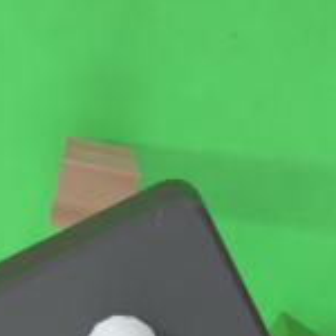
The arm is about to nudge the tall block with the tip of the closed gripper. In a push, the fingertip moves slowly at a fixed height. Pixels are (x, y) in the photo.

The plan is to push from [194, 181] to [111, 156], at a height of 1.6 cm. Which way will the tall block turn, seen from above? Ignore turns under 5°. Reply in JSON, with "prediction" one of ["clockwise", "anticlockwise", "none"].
{"prediction": "anticlockwise"}
